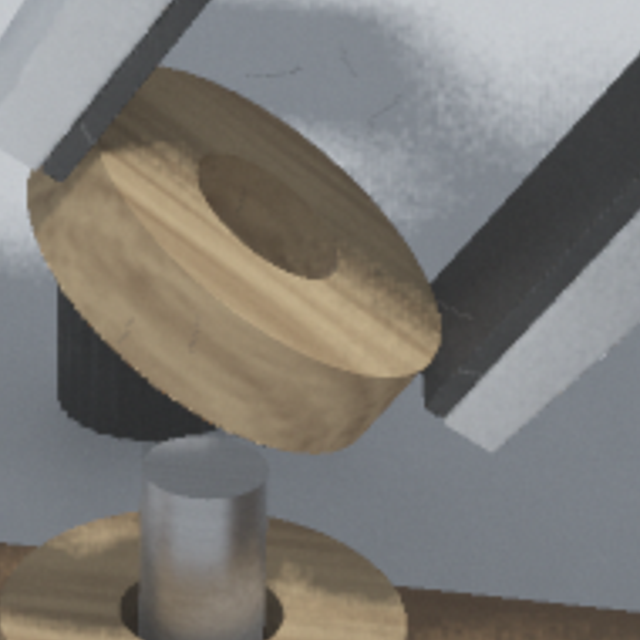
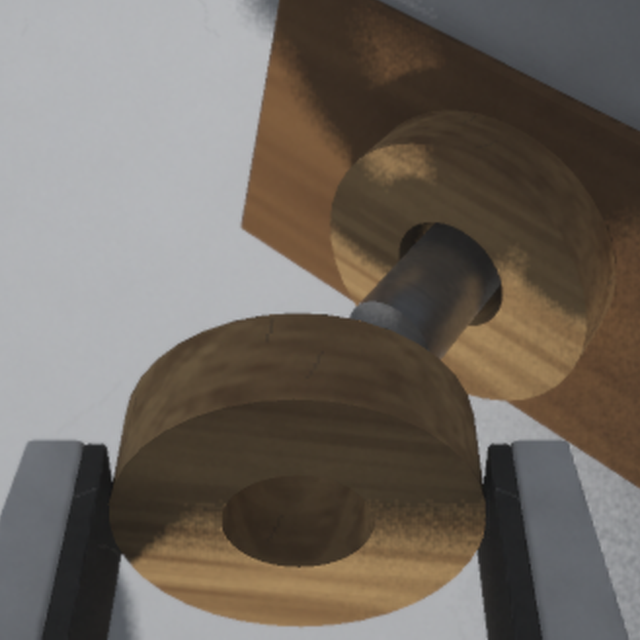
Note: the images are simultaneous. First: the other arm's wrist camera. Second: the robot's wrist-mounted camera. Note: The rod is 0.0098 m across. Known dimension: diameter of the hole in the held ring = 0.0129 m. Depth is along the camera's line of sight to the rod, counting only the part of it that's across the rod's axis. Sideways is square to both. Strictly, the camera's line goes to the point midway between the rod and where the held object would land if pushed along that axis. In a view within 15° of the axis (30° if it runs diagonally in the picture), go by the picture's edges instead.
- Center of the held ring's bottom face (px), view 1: (199, 294)
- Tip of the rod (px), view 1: (205, 467)
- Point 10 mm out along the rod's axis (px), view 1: (208, 350)
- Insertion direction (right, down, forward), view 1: [0.01, 0.92, 0.38]
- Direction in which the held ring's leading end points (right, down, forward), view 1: [-0.54, 0.71, 0.45]
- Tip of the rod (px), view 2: (388, 344)
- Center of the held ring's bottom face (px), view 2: (300, 431)
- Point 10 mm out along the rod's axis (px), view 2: (333, 408)
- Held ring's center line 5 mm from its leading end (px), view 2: (298, 482)
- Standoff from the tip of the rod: 14.4 mm
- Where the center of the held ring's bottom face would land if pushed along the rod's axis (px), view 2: (383, 337)
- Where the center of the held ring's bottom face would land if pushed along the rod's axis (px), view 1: (195, 463)
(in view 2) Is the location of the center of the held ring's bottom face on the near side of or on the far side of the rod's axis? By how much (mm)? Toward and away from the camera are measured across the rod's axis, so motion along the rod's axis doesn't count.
Near side, 0.1 mm
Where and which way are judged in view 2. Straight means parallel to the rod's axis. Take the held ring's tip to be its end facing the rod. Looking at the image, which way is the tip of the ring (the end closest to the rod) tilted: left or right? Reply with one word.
left
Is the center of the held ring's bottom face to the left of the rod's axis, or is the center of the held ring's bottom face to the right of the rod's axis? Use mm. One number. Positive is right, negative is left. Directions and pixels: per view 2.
-0.9
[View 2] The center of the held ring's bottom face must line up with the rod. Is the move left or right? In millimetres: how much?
Right, 0.9 mm
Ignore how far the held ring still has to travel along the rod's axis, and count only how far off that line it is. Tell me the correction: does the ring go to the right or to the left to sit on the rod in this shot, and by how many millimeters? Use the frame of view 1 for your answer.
To the right, 0.7 millimeters
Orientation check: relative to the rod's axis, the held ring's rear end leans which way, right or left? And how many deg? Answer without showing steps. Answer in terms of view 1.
Right, 34 deg
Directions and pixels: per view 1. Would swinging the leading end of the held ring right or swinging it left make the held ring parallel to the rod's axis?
Right
